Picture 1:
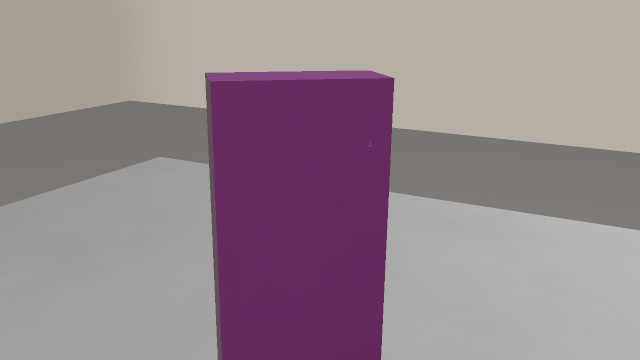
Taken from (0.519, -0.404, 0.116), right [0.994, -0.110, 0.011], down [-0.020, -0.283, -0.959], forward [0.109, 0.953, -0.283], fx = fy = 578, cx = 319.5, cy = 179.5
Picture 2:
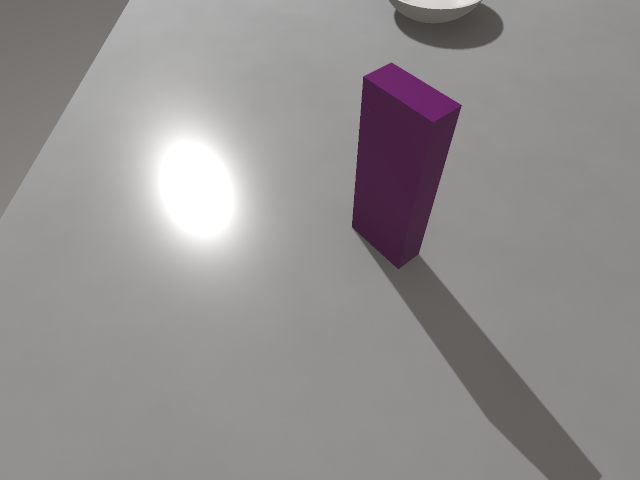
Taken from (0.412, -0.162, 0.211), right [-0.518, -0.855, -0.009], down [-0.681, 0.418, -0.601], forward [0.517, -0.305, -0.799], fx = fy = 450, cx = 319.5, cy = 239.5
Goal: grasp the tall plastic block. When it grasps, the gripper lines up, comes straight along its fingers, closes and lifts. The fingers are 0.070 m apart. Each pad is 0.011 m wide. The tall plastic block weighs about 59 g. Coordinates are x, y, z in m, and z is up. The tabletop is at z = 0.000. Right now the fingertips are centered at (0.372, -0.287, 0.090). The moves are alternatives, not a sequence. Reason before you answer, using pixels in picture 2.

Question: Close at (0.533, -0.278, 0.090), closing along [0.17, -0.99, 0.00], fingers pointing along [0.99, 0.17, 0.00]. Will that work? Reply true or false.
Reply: Open fingertips: (346, 141) and (457, 75)
Their height above the table: 0.090 m
Way in: clear.
The fingers overlap it by 0.024 m from their tips.
Width at the pads: 0.016 m
Once gripped, the pads press on it head-on.
Weight: about 59 g
Center of mass: (395, 178)
The pads can hold that.
Answer: true

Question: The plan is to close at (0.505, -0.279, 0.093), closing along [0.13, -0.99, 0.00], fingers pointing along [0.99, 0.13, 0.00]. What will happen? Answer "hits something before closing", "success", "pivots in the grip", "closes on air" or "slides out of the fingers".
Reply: Open fingertips: (389, 175) and (508, 101)
Their height above the table: 0.093 m
Way in: clear.
Between the pads: nothing. They close 0.005 m short of it.
Answer: closes on air
